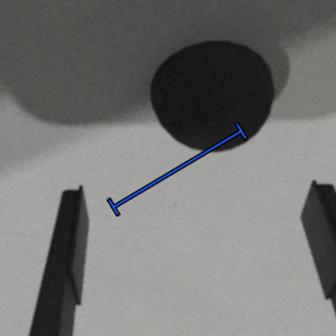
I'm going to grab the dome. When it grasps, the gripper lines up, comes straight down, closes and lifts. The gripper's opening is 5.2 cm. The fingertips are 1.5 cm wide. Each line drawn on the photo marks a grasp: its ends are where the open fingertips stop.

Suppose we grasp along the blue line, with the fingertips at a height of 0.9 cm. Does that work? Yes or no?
No
